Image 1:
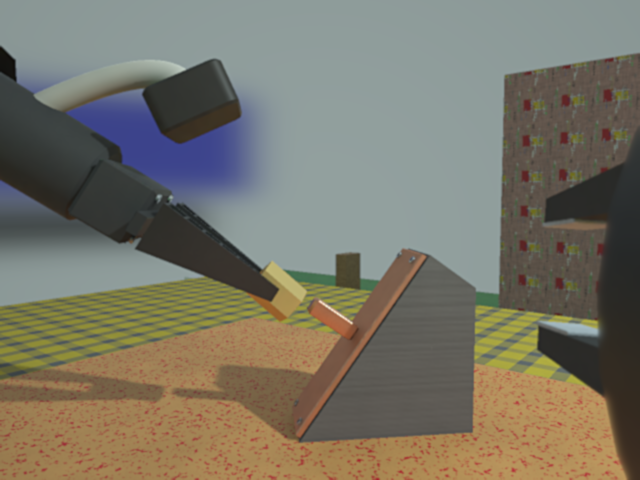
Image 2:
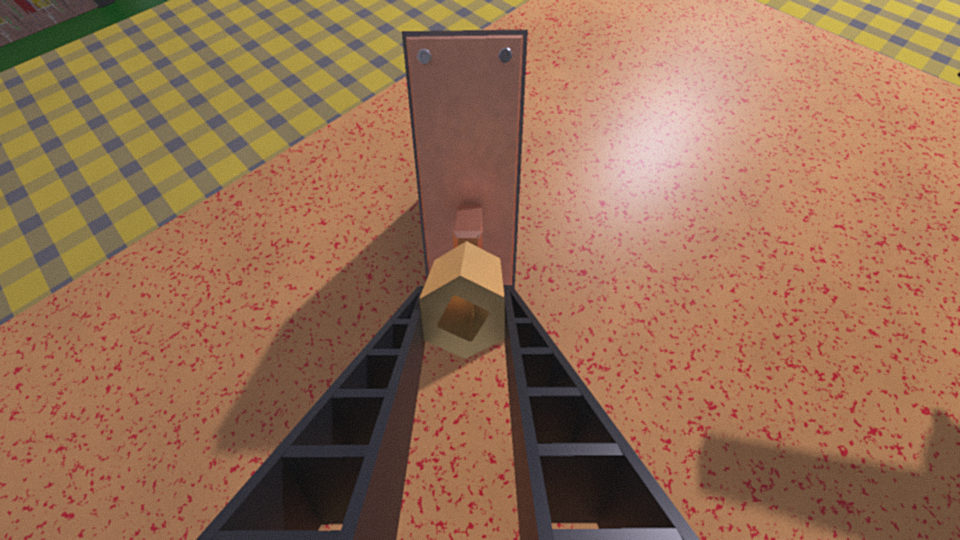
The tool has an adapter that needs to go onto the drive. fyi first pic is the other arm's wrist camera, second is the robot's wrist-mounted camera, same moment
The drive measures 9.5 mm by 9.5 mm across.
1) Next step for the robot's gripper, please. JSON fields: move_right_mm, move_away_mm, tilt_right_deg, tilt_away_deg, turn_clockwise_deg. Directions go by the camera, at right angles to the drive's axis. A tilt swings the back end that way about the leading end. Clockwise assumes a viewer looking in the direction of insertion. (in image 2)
{"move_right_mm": -0.8, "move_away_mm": -6.8, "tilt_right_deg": 1, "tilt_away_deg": 7, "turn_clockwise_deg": -29}
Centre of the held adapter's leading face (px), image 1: (293, 306)
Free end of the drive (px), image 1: (311, 303)
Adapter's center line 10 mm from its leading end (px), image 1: (280, 295)
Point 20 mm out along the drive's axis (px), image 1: (282, 284)
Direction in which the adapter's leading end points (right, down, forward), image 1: [0.74, 0.66, 0.12]
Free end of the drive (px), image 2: (467, 246)
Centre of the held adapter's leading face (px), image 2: (468, 276)
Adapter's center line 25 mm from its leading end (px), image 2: (463, 316)
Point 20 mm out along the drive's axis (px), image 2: (465, 278)
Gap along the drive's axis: 7.2 mm
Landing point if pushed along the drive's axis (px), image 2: (468, 265)
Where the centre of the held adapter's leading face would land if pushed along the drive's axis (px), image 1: (304, 313)
